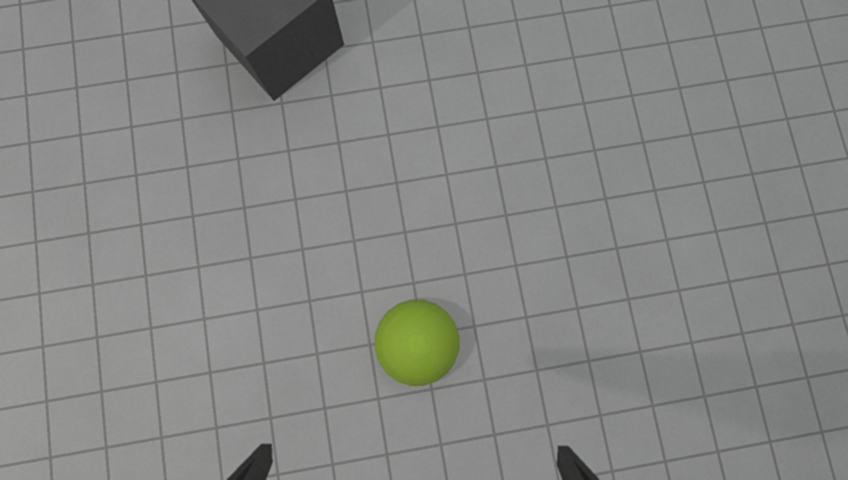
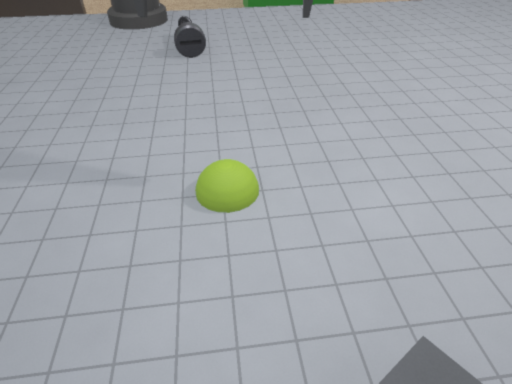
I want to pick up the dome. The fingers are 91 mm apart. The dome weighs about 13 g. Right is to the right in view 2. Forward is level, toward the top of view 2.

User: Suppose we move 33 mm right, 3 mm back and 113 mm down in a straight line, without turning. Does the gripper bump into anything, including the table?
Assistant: Yes.
